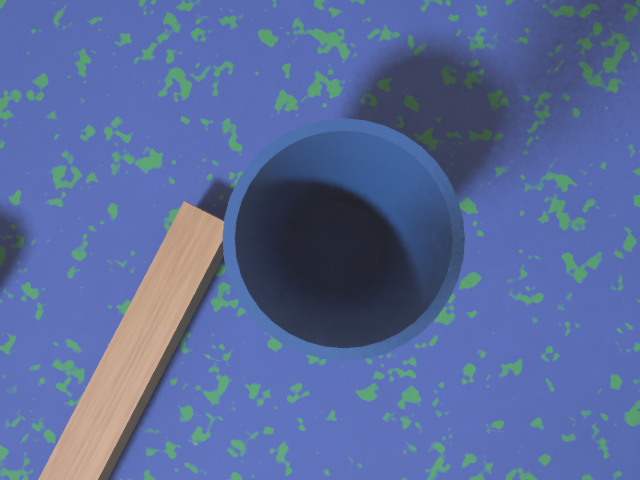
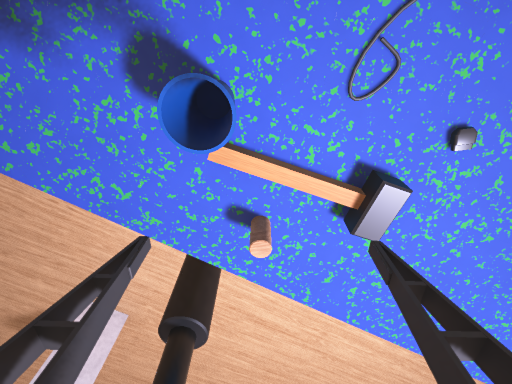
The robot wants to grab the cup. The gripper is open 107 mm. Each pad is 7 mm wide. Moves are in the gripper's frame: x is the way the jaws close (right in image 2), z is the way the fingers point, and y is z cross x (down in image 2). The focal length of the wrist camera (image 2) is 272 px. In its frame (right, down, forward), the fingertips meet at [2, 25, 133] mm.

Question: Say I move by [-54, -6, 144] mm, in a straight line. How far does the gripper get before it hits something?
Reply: All the way
